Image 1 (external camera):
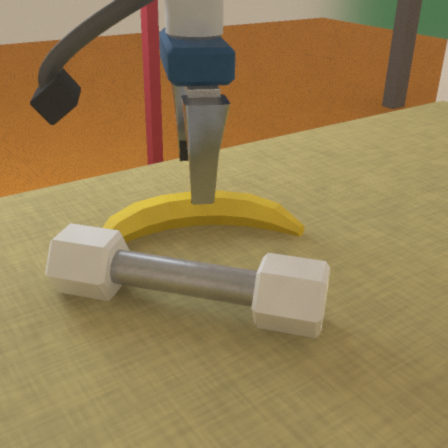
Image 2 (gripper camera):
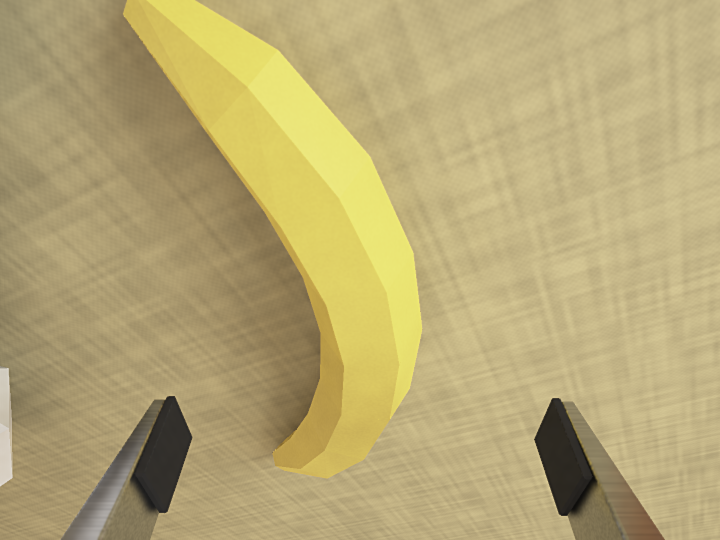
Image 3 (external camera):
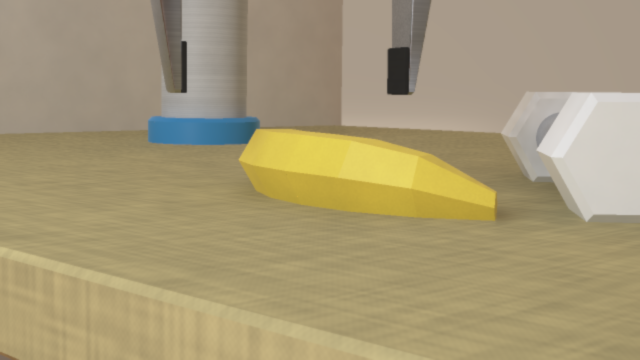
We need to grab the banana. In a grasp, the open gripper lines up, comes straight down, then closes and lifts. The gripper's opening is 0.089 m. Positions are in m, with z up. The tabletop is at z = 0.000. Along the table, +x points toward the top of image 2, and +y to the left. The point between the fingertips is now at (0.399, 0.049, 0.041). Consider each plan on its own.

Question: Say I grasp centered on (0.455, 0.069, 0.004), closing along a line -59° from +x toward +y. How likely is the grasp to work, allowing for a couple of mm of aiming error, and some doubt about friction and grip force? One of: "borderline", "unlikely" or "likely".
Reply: likely

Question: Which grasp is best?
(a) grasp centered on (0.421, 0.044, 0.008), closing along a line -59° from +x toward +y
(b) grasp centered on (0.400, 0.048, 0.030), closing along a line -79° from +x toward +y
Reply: (a)

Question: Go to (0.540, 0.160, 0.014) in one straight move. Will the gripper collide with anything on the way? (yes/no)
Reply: yes
